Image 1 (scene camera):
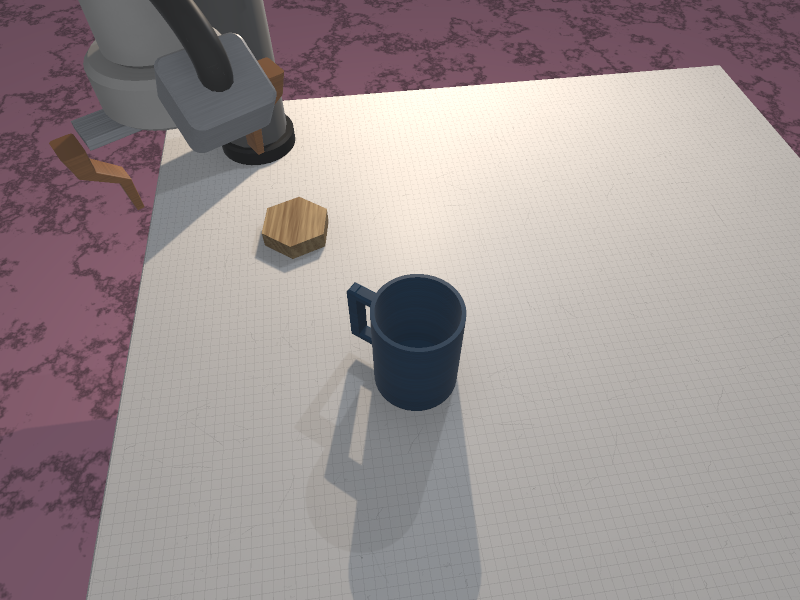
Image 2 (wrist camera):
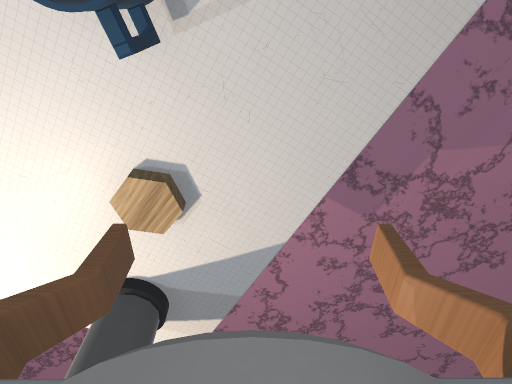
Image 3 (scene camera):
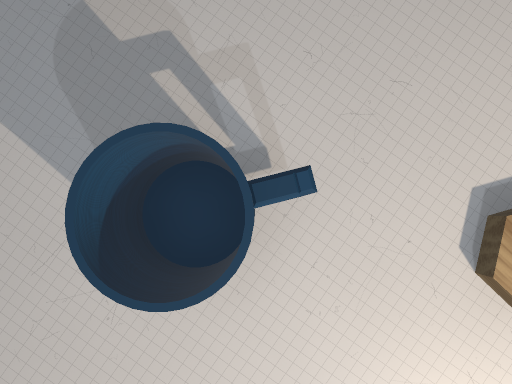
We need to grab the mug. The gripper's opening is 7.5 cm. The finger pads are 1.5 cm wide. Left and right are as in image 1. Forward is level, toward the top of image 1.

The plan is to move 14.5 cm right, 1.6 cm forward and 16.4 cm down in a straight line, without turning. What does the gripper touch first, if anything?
The mug
